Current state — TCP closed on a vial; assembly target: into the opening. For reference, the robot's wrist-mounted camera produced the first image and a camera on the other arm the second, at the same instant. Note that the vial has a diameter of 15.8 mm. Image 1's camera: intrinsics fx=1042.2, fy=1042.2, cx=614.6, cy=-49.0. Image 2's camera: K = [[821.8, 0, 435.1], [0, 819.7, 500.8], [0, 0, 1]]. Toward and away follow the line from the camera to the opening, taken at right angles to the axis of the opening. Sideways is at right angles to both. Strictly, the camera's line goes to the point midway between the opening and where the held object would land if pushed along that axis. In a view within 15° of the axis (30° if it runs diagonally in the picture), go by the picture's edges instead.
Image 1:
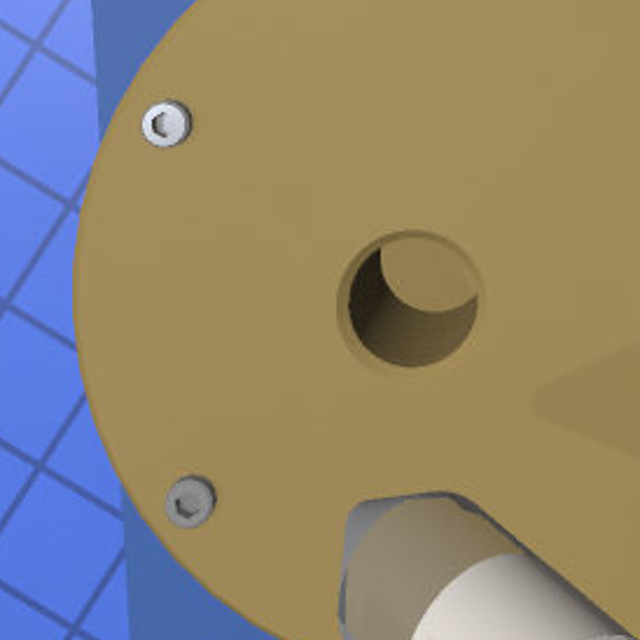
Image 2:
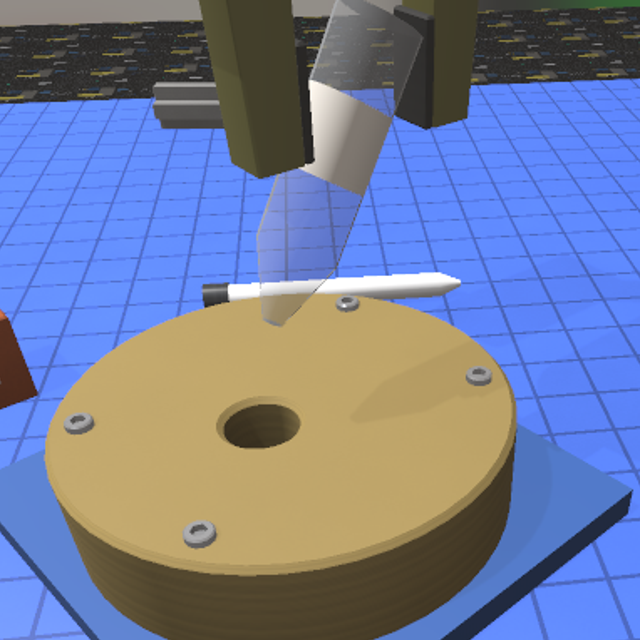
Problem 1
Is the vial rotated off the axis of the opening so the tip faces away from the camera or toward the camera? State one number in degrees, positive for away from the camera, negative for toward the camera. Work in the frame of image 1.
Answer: +15
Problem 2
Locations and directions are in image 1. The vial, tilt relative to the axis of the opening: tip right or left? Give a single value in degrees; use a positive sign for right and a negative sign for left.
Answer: -29
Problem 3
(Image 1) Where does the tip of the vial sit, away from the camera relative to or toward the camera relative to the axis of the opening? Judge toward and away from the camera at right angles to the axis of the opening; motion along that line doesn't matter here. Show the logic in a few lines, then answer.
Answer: Image 1: tip at (364, 520), opening at (411, 305)
Image 2: tip at (272, 322), opening at (261, 421)
Let g be the gap along the axis, d the offset away from image 1's camera, and s the offset to the right in image 1
s ≈ 4.8 mm
In image 1 it looks 20.8 mm out along the axis: 0.32 g + 0.95 d - 0.05 s = 20.8
In image 2 it looks 18.5 mm out along the axis: 0.81 g - 0.58 d + 0.02 s = 18.5
Solving: g = 31.1 mm, d = 11.7 mm
So: Away
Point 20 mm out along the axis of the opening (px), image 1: (385, 359)
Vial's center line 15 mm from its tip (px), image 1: (423, 584)
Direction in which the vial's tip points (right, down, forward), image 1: [-0.57, 0.05, 0.82]
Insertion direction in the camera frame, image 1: [-0.04, 0.03, 1.00]
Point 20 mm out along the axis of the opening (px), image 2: (247, 345)
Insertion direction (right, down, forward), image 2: [0.00, 0.74, 0.67]
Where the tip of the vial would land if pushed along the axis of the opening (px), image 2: (290, 448)
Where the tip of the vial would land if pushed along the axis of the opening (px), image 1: (409, 401)
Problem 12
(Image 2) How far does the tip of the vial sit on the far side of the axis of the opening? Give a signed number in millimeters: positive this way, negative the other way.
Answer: -11.4
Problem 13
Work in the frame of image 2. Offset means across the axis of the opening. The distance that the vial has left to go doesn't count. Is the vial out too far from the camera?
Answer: No
